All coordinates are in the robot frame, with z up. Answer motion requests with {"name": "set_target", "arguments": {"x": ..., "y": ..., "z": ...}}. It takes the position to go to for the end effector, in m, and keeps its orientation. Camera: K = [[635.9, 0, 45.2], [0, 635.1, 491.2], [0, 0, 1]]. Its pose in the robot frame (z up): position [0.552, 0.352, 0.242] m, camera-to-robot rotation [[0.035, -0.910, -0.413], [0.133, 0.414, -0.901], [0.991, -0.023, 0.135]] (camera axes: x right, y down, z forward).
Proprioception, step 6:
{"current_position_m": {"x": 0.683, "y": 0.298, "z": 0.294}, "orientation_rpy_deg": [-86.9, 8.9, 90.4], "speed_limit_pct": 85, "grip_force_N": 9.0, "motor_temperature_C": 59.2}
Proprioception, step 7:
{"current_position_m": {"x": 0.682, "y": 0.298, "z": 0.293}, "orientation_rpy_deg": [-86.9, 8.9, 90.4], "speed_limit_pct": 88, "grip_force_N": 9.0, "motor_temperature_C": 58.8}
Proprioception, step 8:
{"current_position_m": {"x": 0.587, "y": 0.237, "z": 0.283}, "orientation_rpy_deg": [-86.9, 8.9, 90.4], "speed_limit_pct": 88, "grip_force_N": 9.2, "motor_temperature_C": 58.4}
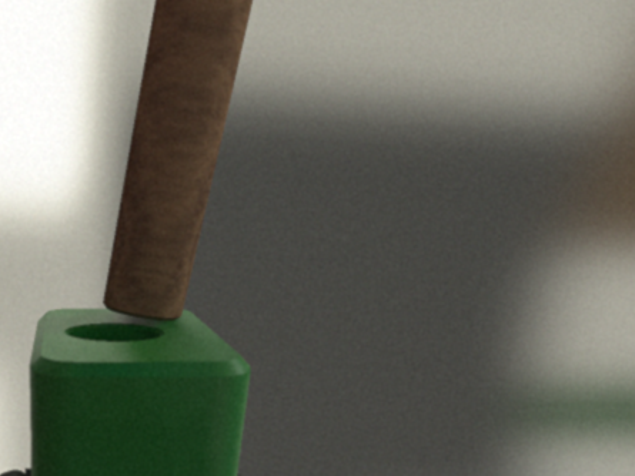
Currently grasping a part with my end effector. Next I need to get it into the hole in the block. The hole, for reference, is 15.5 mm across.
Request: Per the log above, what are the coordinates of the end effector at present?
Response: {"x": 0.587, "y": 0.237, "z": 0.283}
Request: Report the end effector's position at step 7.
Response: {"x": 0.682, "y": 0.298, "z": 0.293}
